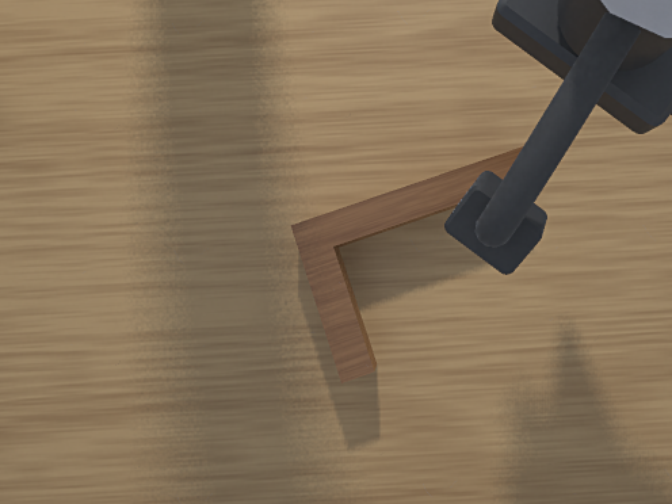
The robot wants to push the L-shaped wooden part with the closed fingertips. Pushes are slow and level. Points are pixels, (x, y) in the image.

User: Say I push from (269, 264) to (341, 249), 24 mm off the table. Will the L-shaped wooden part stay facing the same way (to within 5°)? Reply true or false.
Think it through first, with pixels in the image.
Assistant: In the image, it goes mostly right.
The center of mass is at (388, 240).
The push's line passes through the center of mass.
Pushing right, through the center of mass, slides it with almost no turn.
Answer: true
